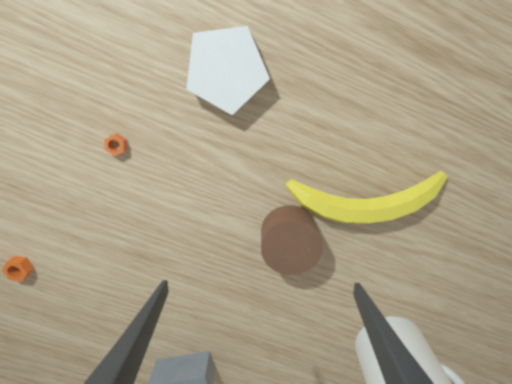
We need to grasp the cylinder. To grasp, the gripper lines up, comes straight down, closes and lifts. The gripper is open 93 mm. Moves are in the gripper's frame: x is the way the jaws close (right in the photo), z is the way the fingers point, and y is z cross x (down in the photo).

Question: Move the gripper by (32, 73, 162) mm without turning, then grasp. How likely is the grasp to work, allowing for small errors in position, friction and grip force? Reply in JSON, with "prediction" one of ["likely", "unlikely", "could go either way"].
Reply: {"prediction": "could go either way"}

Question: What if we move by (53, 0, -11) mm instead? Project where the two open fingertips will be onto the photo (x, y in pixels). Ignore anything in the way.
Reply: (273, 301) and (473, 304)

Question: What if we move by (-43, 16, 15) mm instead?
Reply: (101, 292) and (266, 294)

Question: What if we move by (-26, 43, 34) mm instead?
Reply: (148, 307) and (292, 309)

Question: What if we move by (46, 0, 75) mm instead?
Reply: (259, 221) and (391, 222)

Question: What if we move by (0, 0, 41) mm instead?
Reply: (185, 245) and (336, 246)

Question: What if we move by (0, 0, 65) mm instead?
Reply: (193, 227) and (329, 228)

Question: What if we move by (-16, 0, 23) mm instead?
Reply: (151, 260) and (314, 262)
